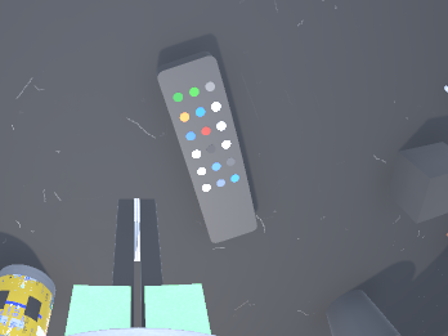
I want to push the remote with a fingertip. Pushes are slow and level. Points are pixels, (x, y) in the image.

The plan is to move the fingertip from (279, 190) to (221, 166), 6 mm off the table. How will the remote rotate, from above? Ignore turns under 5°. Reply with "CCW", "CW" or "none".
CW
